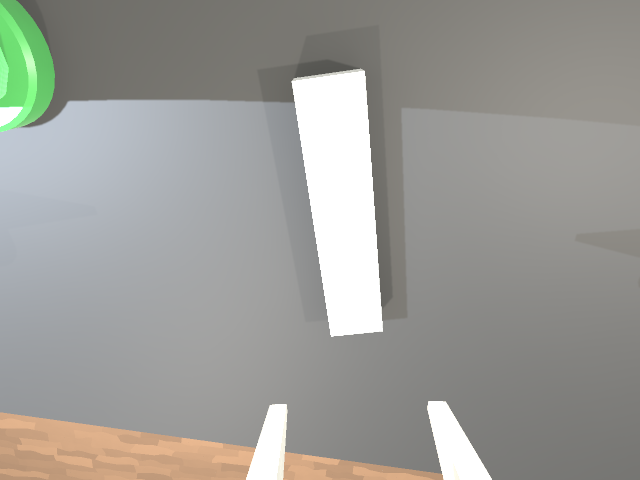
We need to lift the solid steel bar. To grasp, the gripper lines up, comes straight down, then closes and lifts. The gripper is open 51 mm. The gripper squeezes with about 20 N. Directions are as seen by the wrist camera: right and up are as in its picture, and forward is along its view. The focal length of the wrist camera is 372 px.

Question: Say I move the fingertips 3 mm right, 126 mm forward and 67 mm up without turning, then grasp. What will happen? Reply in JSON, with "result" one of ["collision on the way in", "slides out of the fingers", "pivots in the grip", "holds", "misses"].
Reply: {"result": "misses"}

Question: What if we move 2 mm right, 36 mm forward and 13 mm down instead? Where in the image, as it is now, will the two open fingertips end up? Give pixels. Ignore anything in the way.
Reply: [298, 400] and [410, 398]

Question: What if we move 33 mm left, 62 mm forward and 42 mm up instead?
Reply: [234, 275] and [330, 272]
